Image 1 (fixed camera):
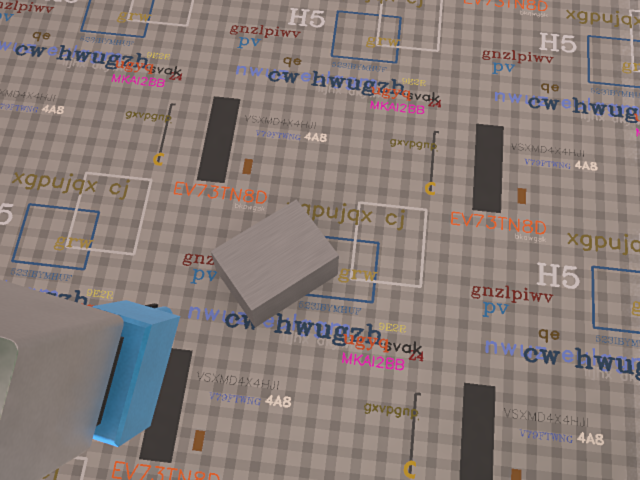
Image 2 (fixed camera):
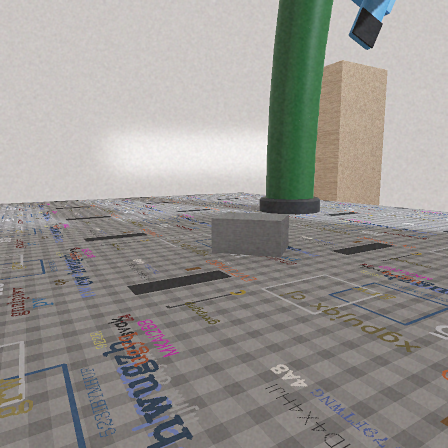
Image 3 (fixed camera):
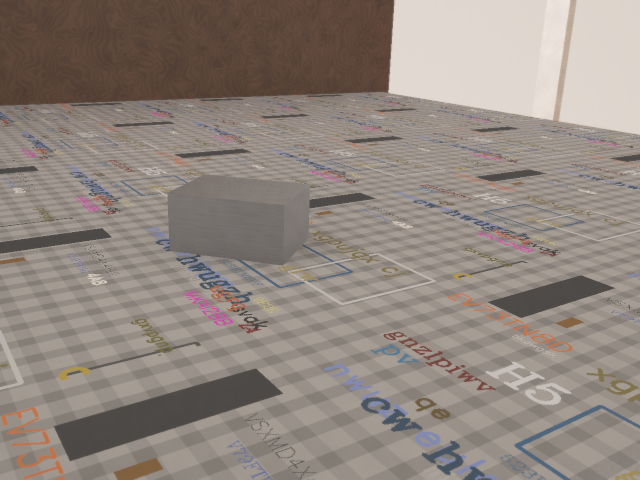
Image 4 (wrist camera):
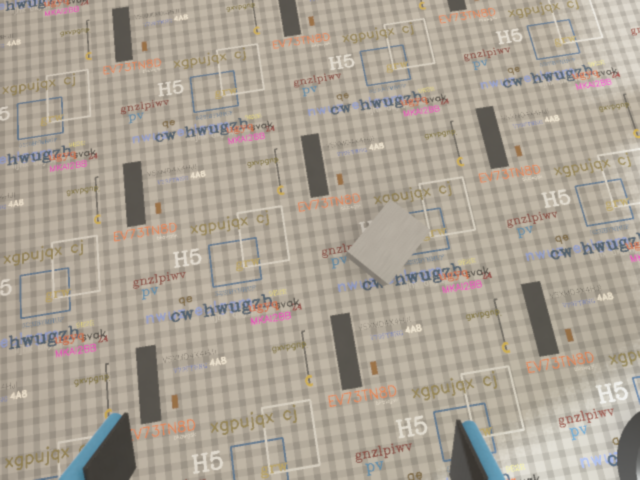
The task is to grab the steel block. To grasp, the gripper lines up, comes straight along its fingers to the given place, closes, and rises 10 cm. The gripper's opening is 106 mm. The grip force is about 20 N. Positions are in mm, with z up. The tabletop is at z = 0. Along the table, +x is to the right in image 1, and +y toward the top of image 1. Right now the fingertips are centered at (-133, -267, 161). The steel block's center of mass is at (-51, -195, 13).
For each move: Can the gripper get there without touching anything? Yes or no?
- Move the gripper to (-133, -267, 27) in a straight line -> Yes
